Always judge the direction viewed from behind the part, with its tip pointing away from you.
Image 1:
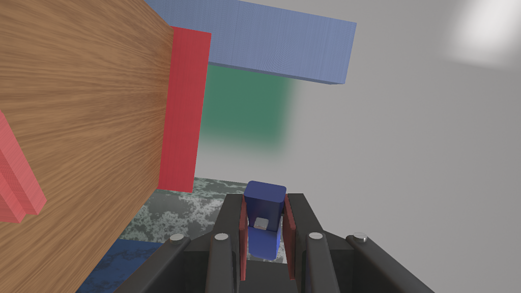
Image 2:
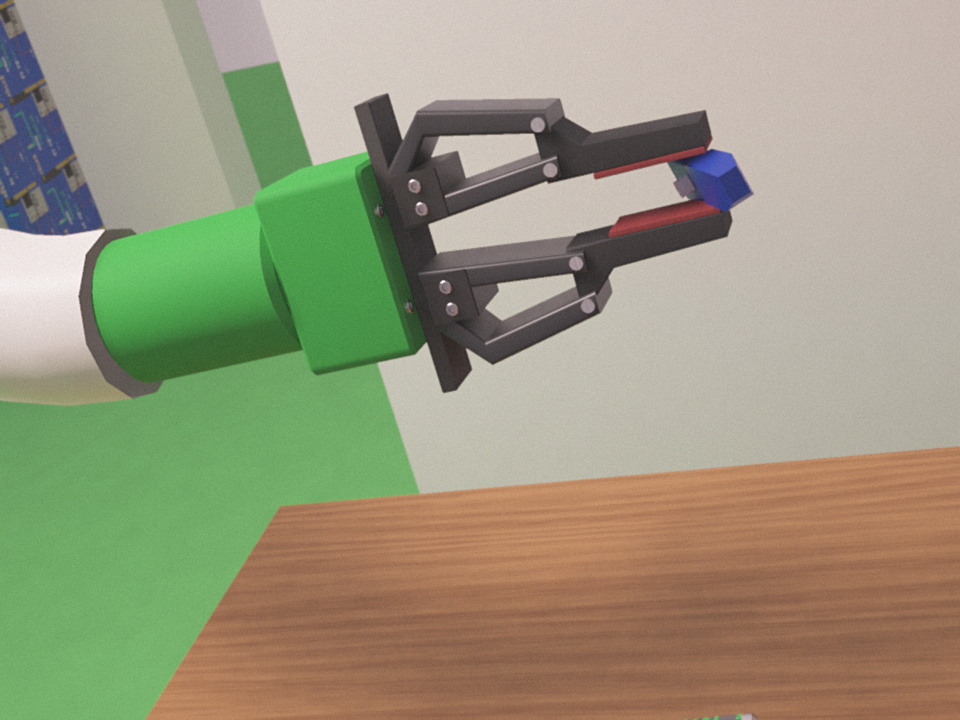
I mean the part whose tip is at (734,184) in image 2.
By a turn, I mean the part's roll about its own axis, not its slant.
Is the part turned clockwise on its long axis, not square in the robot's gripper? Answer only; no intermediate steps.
yes

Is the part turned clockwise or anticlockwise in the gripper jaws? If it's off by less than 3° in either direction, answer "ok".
clockwise
